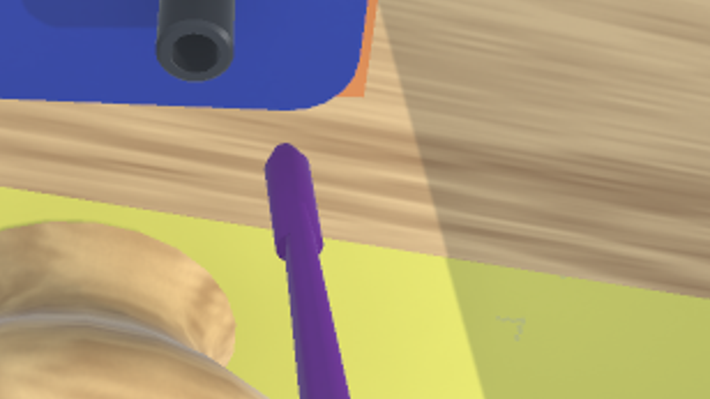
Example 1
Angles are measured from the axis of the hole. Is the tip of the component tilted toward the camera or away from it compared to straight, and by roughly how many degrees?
Toward the camera, 3°

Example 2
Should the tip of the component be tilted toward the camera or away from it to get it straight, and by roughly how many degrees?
Away from the camera, 3°

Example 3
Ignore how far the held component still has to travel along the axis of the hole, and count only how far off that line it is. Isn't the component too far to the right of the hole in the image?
Yes

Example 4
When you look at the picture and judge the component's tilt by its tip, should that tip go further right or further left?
The tip should go further right.

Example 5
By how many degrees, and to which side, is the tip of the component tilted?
5° to the left

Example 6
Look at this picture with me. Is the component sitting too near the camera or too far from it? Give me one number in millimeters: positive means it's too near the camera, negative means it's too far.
-2 mm
